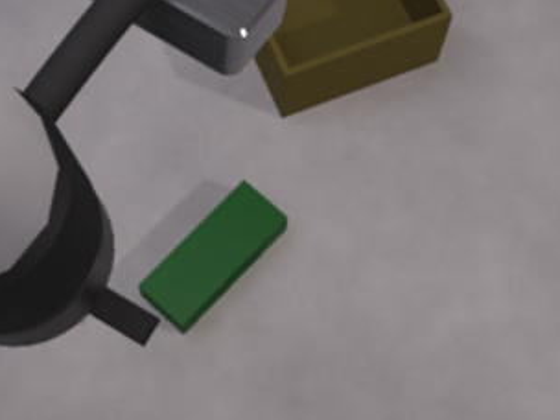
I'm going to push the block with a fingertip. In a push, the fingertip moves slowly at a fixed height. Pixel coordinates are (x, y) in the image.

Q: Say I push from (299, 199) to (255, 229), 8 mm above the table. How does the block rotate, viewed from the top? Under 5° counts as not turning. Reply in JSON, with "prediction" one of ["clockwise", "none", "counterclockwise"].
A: {"prediction": "none"}
